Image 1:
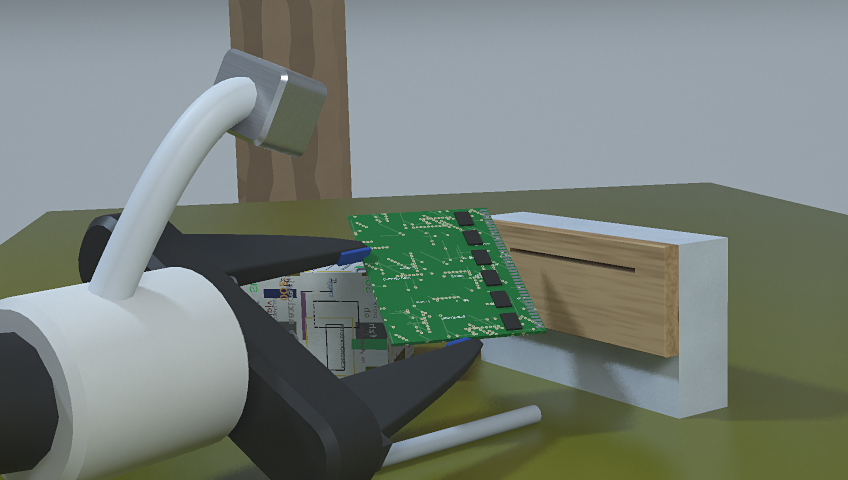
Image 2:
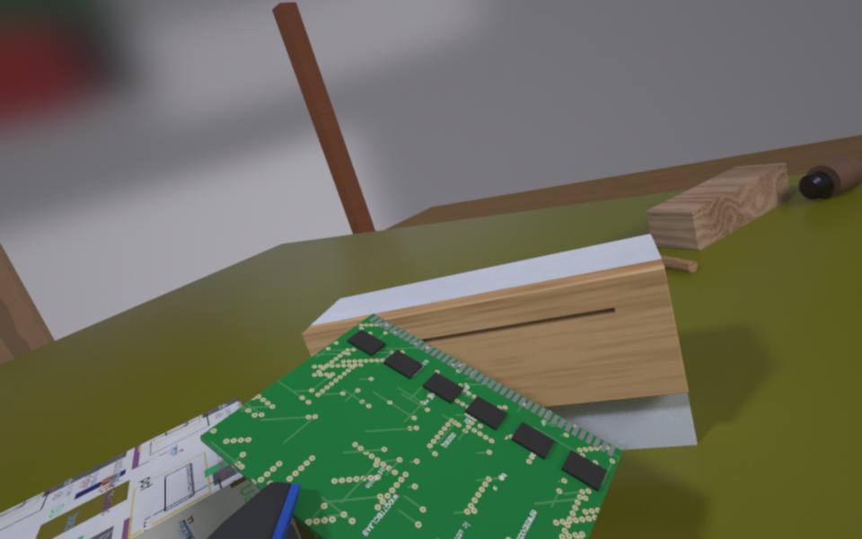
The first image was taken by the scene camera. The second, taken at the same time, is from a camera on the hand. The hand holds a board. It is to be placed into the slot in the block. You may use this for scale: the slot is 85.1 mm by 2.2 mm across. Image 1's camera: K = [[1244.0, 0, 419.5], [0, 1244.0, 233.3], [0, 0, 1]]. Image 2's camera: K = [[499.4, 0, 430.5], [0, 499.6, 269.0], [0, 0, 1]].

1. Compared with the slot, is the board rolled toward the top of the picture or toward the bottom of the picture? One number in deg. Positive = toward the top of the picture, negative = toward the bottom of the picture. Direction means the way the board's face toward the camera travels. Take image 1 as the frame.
-30.4
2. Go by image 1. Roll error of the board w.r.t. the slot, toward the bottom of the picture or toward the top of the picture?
down
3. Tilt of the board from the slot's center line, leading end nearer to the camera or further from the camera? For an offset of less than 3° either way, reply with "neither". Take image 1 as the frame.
nearer
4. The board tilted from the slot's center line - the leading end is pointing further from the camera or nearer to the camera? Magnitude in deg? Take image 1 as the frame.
nearer, 17.8°
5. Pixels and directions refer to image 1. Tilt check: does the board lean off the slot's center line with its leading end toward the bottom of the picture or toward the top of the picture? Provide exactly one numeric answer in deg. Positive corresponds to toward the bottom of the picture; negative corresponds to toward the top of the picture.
3.9
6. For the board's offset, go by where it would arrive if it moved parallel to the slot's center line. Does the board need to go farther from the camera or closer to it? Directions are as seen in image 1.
Farther from the camera, by 3.2 mm.
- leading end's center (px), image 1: (514, 266)
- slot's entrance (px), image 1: (568, 259)
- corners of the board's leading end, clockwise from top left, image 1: (488, 210), (545, 327), (544, 330), (487, 212)
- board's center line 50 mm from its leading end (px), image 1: (402, 274)
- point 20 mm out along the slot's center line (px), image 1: (533, 264)
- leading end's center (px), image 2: (483, 375)
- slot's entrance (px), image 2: (492, 330)
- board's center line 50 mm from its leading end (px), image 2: (379, 496)
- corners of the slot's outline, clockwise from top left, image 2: (390, 344), (610, 308), (611, 314), (392, 349)
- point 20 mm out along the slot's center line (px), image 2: (482, 358)
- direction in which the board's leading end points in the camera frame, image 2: [0.55, -0.38, 0.75]
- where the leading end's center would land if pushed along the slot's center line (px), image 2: (499, 326)
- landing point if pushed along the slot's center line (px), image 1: (573, 258)
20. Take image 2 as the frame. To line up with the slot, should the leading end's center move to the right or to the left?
left
